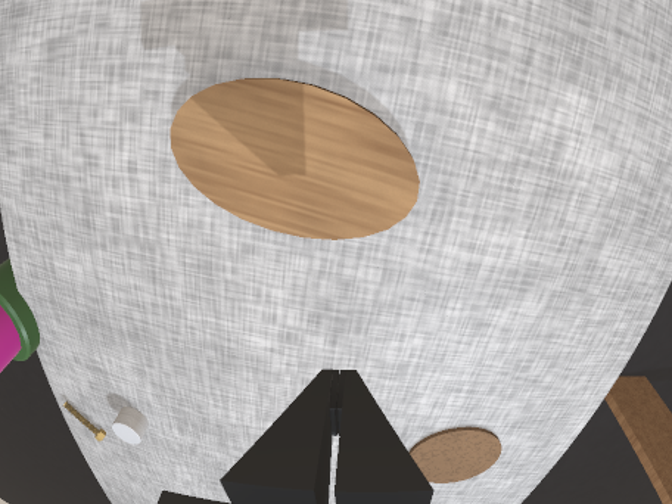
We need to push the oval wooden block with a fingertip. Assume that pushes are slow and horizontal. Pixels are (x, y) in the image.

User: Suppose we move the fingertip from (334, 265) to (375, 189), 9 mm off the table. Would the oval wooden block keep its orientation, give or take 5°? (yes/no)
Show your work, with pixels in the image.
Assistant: In the image, it goes mostly up.
The center of mass is at (291, 158).
The push's line passes right of the center of mass.
Pushing up, right of the center of mass, turns it counterclockwise.
Answer: no
